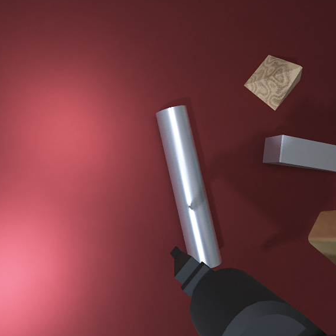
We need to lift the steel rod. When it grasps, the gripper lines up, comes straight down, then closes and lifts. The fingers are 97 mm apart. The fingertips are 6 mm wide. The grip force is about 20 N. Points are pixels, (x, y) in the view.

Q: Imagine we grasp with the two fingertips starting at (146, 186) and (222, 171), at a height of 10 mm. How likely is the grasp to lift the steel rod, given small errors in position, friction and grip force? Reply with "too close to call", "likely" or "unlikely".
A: too close to call
